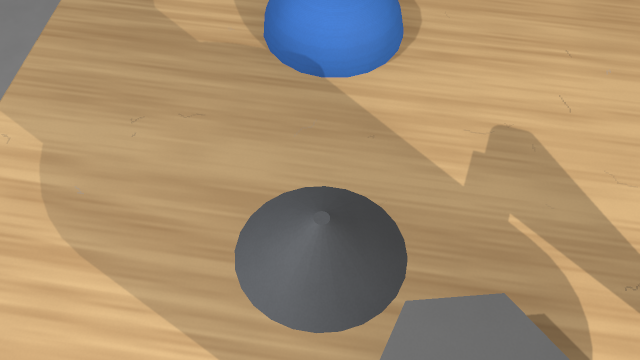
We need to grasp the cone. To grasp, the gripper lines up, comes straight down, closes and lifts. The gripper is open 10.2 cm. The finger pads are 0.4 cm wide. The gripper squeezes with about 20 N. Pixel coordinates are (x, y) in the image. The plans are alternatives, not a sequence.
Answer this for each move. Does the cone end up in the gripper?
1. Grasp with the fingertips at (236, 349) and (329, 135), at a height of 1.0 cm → No.
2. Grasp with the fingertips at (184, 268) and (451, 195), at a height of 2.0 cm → No.
